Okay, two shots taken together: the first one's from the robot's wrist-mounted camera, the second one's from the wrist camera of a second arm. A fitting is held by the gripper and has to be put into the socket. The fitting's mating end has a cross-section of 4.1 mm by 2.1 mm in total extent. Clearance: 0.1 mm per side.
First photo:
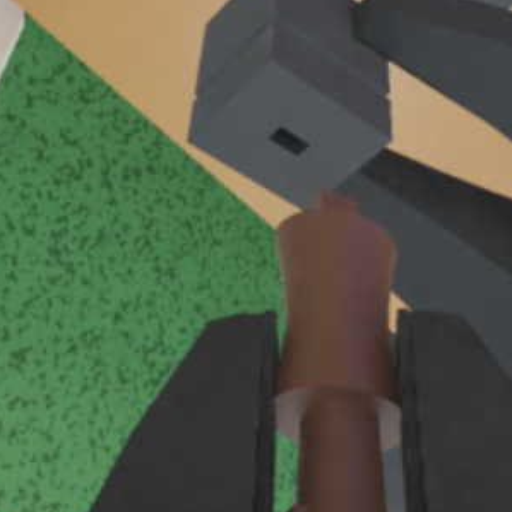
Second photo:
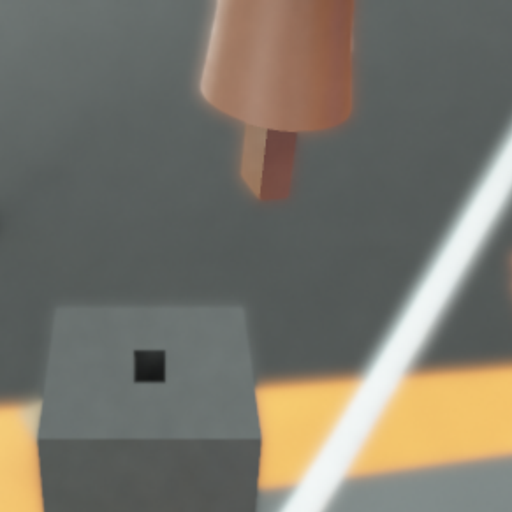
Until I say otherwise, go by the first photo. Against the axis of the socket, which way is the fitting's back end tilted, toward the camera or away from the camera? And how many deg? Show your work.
If it were straight, the fitting would be seen about 46° from end-on
It's seen about 44° from end-on
Its back end leans 46 - 44 = 2° toward the camera, so its tip points away from the camera
So: Toward, 2°
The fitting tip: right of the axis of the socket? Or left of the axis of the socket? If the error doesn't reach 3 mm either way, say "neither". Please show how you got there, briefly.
Tip at (335, 200), socket at (289, 141)
Gap along the axis ≈ 14.7 mm
Pushed straight in, it lands at (335, 105)
Its miss has a component of 45.4 px right
Scale that way ≈ 8.91 px/mm
Offset = 45.4 / 8.91 = 5.1 mm
So: Right
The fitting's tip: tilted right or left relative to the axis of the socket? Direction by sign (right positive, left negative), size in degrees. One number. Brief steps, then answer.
Tip at (335, 200)
30 mm back along its center line: (340, 464)
If it were straight, that would be at (333, 471)
The difference has a component of 6.1 px right
At about 12.68 px/mm, that's 6.1 / 12.68 = 0.5 mm
Its back end leans asin(0.5 / 30) = 1° that way, so its tip points left
So: -1
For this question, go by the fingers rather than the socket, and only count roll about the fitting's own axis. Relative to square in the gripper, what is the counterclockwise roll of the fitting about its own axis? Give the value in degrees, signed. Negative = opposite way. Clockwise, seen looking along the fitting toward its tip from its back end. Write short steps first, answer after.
Across its tip, its midline runs from (316, 194) to (353, 206)
Square in the fingers, that would run from (314, 200) to (355, 200)
So it's rolled about 27° clockwise
So: -27
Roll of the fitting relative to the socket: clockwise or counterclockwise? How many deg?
Counterclockwise, 14°
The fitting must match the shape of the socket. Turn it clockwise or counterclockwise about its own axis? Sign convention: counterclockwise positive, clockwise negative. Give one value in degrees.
-14
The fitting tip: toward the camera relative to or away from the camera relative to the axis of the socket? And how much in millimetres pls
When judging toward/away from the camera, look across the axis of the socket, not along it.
Toward, 5.7 mm
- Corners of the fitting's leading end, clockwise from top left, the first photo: (321, 187), (358, 200), (348, 213), (312, 201)
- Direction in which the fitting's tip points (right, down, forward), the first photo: [0.00, -0.69, 0.72]
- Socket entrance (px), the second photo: (149, 366)
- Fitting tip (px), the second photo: (263, 188)
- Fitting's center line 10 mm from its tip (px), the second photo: (281, 34)
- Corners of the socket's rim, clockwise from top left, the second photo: (134, 350), (165, 350), (165, 382), (133, 382)
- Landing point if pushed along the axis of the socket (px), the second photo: (250, 369)
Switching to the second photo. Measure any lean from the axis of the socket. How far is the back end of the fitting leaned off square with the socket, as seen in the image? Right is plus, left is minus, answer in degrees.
2°
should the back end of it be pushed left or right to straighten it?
left
